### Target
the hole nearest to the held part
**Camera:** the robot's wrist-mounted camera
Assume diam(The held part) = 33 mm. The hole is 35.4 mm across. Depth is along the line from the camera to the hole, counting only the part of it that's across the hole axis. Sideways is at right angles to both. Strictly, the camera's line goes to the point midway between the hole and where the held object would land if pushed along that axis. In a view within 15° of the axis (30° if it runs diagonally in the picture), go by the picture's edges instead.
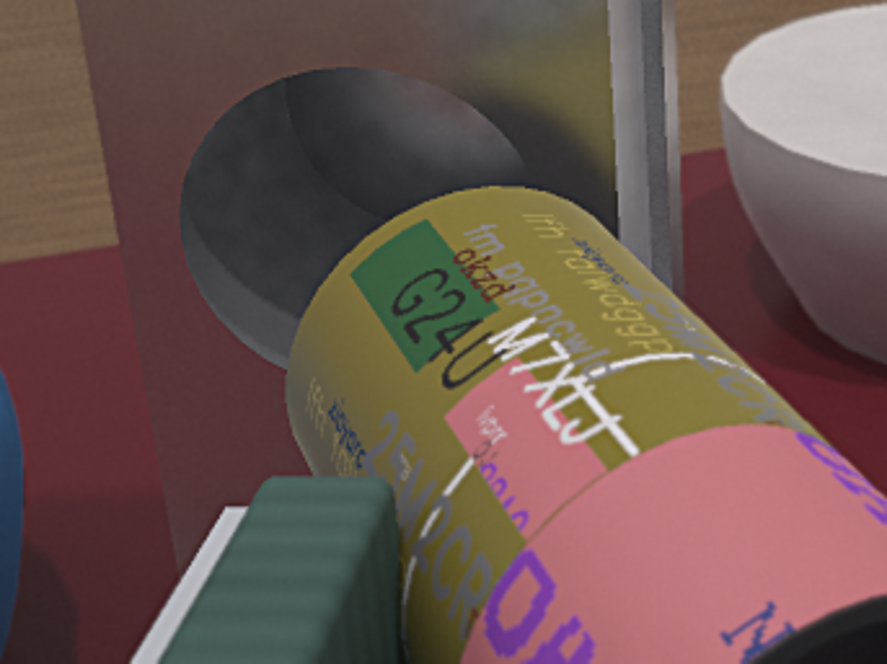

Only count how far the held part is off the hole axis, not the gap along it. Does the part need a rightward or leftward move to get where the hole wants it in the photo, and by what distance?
Leftward, 13.1 mm
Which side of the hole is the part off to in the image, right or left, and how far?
Right, 13.1 mm
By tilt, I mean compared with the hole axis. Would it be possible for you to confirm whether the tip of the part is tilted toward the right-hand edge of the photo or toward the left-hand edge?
It is tilted toward the left-hand edge.
